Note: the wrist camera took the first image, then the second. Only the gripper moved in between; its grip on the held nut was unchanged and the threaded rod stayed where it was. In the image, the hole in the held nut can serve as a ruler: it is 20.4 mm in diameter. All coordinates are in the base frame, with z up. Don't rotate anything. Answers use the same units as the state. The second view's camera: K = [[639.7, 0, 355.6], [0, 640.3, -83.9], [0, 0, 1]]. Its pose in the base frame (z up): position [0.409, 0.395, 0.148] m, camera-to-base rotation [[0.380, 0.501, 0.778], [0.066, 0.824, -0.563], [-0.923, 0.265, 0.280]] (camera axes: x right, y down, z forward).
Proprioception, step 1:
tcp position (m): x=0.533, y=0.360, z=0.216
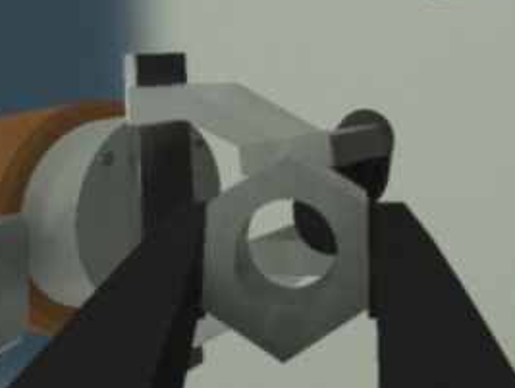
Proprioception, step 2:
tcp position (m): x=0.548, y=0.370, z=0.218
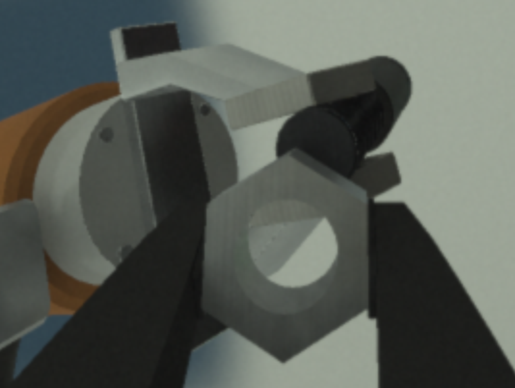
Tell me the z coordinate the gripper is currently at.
0.218 m
